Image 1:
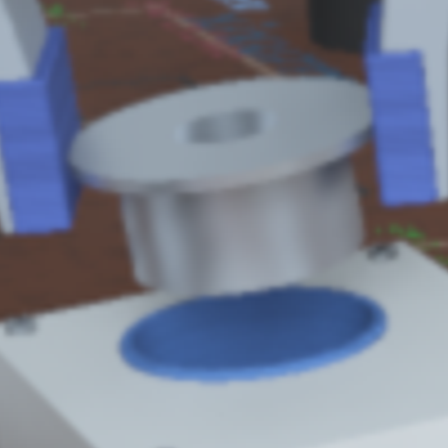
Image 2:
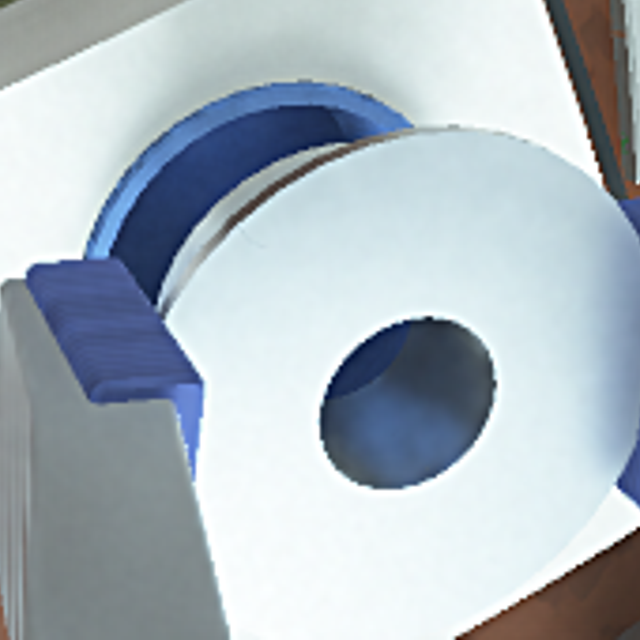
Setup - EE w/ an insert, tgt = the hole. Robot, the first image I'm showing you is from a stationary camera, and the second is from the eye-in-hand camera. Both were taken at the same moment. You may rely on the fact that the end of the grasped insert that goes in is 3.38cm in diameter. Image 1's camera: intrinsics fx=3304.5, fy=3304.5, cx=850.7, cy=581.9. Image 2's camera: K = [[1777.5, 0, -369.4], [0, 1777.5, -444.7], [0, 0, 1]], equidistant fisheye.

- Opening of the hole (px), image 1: [253, 327]
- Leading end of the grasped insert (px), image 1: [250, 252]
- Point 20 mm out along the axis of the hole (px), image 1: [236, 197]
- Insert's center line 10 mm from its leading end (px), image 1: [237, 188]
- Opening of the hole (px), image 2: [280, 286]
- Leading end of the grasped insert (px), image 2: [334, 322]
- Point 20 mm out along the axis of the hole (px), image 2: [360, 354]
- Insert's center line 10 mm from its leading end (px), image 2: [370, 362]
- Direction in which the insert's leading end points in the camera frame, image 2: [0.06, 0.06, 1.00]
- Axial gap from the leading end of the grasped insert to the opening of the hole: 11.5 mm
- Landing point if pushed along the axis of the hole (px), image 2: [289, 285]
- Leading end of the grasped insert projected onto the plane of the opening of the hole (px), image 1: [260, 326]

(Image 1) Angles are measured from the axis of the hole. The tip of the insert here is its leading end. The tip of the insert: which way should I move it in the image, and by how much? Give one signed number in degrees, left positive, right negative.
3°

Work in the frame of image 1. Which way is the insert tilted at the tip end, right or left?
Right

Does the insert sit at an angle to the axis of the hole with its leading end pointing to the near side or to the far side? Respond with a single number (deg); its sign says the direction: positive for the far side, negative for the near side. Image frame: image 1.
2

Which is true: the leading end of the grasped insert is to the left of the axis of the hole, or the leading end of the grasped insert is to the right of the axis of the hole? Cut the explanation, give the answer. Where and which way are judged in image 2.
Right

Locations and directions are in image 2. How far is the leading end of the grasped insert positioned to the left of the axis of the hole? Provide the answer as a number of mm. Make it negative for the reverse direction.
-1.0
